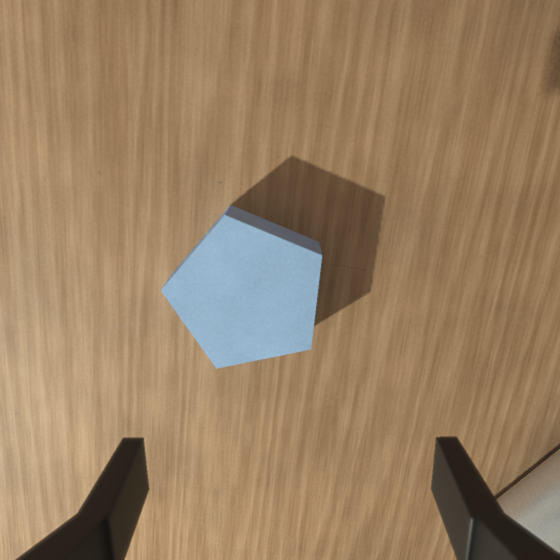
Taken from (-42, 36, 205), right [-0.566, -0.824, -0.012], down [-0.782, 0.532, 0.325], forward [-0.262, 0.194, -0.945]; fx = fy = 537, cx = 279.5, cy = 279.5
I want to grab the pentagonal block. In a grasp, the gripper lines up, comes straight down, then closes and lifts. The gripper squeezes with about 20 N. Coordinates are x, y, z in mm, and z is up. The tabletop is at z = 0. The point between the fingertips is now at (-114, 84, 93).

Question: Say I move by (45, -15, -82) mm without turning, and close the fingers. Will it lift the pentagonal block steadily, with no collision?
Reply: No

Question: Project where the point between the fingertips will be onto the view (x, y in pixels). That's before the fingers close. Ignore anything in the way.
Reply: (252, 216)
